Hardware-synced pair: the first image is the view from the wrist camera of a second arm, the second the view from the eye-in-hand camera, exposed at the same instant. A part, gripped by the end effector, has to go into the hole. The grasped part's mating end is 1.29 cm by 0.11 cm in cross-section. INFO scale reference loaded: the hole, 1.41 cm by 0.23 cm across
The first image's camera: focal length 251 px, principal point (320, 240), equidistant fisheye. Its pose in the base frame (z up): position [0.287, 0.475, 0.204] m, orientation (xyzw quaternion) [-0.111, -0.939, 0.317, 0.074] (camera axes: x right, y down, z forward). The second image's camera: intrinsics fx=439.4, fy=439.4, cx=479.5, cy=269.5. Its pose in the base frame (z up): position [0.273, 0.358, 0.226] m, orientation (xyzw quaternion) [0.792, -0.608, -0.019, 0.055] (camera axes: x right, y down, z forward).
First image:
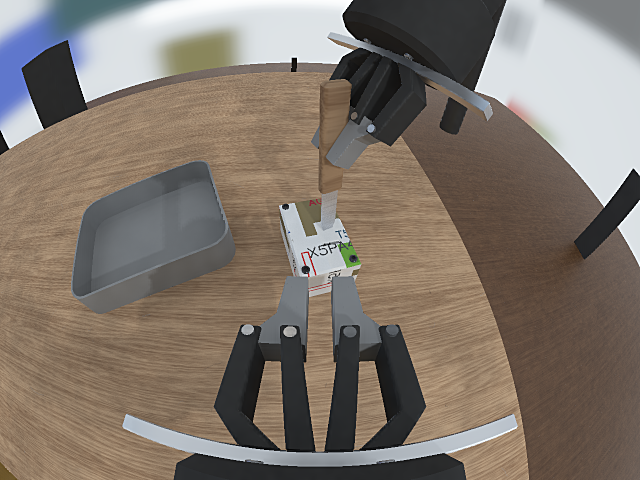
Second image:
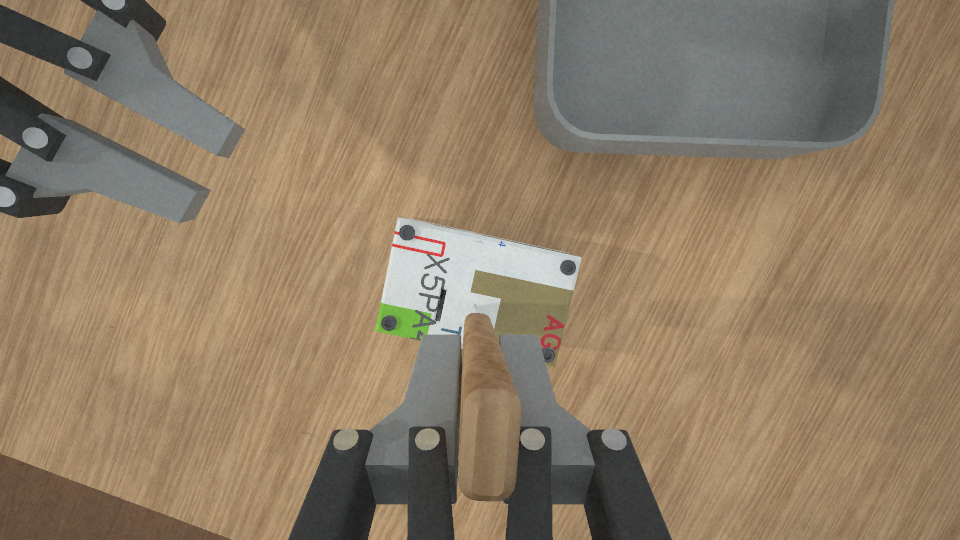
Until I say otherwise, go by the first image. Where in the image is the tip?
(327, 228)
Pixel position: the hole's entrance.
(331, 242)
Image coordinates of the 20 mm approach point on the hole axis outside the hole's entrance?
(334, 227)
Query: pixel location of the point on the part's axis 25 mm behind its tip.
(328, 209)
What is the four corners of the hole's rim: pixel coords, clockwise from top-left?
(322, 243), (338, 240), (339, 242), (323, 245)
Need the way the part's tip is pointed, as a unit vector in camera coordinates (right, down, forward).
[-0.02, 0.58, 0.81]
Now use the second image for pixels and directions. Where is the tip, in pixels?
(473, 316)
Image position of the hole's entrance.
(440, 305)
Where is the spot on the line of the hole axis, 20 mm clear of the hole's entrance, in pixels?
(437, 315)
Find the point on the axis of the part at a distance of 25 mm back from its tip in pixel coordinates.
(474, 326)
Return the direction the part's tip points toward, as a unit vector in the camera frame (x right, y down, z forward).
[-0.03, -0.05, 1.00]
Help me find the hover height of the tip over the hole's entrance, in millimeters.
0.4
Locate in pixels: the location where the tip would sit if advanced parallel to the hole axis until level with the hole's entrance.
(473, 316)
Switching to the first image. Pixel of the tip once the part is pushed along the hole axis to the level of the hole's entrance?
(327, 229)
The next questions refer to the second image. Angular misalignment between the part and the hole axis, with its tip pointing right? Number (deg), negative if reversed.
0
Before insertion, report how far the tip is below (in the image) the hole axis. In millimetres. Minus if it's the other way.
4.8
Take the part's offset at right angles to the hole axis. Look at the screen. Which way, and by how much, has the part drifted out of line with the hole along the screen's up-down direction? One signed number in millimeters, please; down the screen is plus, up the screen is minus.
+4.8 mm
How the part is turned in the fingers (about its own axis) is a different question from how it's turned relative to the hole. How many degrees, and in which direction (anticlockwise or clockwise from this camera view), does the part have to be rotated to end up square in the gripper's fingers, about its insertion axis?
4°, anticlockwise
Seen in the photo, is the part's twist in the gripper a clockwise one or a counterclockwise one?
It's a clockwise twist.
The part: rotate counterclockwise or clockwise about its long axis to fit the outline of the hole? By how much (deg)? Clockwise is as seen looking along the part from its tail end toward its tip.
8° clockwise
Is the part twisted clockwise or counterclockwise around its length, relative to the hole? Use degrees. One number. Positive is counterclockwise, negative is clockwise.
8
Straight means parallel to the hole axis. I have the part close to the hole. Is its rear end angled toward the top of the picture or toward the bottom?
Top
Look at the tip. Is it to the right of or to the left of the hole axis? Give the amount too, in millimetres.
14.2 mm right
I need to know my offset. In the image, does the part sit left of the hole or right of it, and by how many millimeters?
Right of it, 14.2 mm
